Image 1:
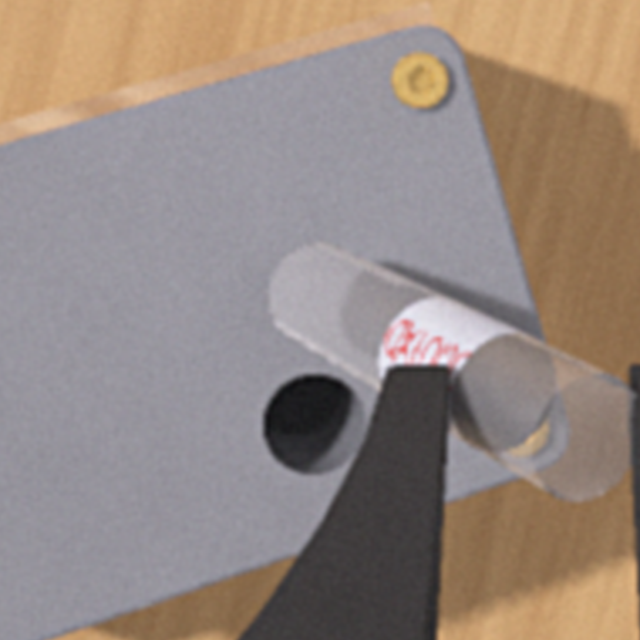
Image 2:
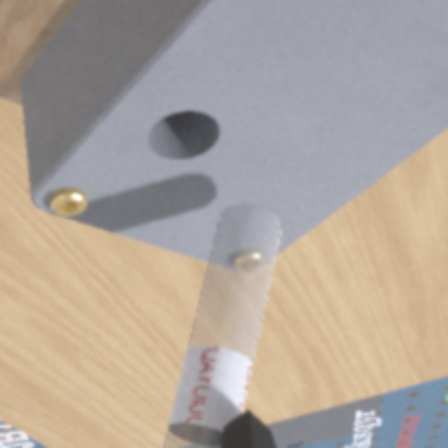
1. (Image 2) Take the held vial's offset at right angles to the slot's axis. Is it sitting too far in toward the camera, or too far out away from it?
Too far out away from it

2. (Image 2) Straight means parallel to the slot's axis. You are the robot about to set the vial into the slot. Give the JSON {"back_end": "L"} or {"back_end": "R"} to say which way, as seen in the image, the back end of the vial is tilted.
{"back_end": "L"}

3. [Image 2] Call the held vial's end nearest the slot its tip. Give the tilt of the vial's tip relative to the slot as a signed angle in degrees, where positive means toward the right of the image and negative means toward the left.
+21°

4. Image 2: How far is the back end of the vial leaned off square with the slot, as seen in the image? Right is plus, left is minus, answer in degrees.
-21°

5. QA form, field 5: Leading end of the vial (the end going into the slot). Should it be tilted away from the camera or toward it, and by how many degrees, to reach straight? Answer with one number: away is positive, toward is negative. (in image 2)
2°

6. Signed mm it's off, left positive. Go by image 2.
-7.8 mm
